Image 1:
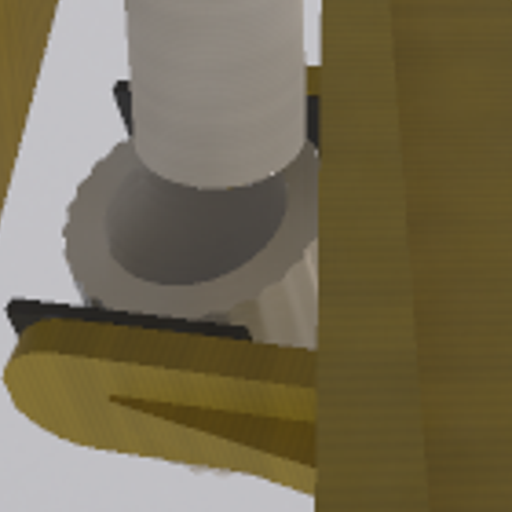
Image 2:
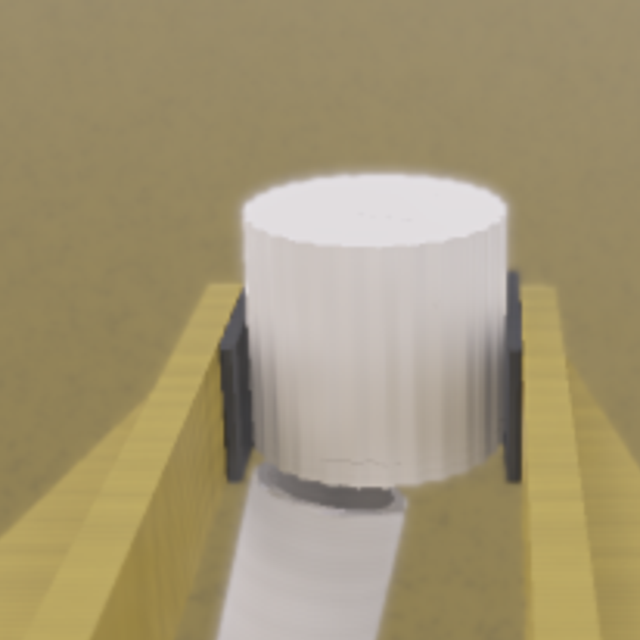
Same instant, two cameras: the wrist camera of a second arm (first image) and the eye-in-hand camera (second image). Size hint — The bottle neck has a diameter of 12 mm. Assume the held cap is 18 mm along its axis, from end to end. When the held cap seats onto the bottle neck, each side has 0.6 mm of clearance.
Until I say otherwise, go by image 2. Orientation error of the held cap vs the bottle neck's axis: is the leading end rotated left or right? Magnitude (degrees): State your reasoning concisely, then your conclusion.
Leading end at (379, 434)
10 mm back along its center line: (377, 310)
If it were straight, that would be at (408, 309)
The difference has a component of 30.3 px left
At about 13.47 px/mm, that's 30.3 / 13.47 = 2.2 mm
Its back end leans asin(2.2 / 10) = 13° that way, so its leading end points right
Answer: 13° right

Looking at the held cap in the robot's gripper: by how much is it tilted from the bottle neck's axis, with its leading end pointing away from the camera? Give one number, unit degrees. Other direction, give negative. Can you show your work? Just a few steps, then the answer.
If it were straight, the held cap would be seen about 73° from end-on
It's seen about 67° from end-on
Its back end leans 73 - 67 = 6° closer to the camera, so its leading end points farther from the camera
Answer: 6
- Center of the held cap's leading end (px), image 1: (195, 209)
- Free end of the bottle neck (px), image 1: (220, 136)
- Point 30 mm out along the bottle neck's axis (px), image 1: (234, 456)
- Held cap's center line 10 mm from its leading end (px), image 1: (226, 299)
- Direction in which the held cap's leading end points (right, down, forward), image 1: [-0.18, -0.78, -0.60]
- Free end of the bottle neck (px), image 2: (331, 485)
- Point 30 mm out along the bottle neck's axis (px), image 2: (417, 97)
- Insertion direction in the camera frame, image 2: [-0.23, 0.94, 0.25]
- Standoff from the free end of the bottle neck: 4.4 mm
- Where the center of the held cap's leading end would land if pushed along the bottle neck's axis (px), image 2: (367, 489)
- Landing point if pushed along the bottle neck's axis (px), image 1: (192, 157)

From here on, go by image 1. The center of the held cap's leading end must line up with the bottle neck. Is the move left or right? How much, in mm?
2.0 mm right

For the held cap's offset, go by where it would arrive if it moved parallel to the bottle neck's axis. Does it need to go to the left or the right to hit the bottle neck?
right
